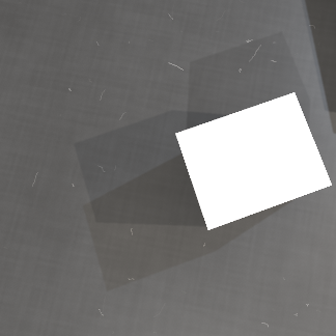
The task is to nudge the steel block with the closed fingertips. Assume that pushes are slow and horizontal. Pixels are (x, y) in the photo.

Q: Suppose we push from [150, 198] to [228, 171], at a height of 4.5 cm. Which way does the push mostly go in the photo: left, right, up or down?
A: right

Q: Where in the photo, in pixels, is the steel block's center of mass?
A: [248, 166]

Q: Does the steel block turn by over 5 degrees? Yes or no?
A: No
